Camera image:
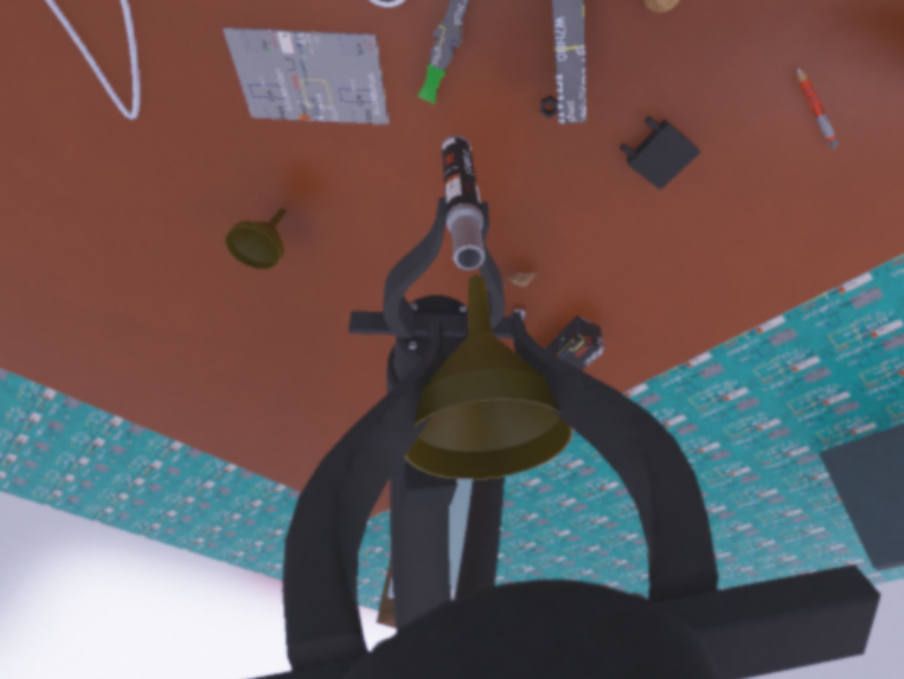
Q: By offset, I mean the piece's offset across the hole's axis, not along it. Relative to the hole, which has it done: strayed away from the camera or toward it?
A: away

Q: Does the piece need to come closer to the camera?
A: Yes.

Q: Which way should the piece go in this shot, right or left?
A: It should go left.

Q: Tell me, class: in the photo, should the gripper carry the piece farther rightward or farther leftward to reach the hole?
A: It should carry it farther leftward.

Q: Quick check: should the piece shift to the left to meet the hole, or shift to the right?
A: It should shift to the left.

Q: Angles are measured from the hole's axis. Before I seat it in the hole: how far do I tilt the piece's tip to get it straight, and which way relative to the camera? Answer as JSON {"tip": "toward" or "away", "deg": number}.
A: {"tip": "away", "deg": 4}

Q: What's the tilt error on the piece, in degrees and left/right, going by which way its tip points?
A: 2° right

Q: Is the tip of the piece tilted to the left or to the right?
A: The tip is tilted to the right.

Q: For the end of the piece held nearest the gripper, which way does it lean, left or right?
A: left
